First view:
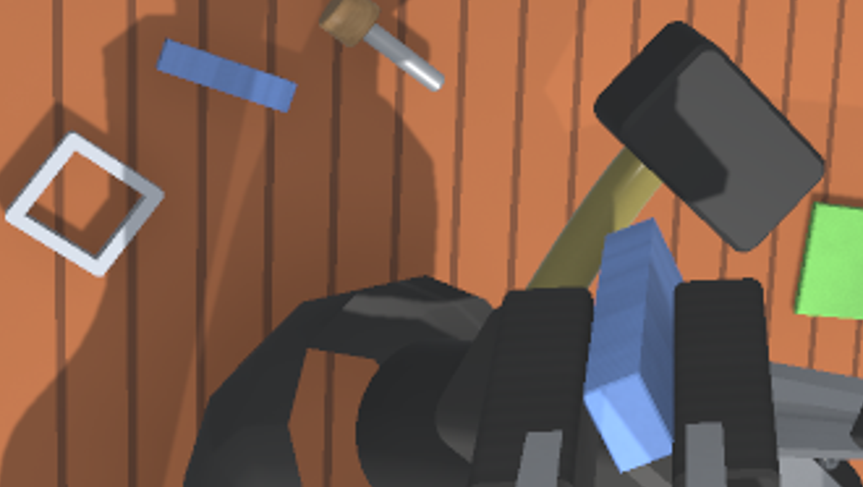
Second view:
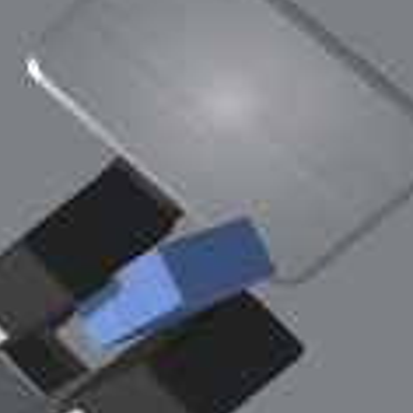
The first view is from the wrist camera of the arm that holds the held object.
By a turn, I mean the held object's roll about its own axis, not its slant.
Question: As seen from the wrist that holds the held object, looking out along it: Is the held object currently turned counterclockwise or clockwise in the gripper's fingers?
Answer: Counterclockwise
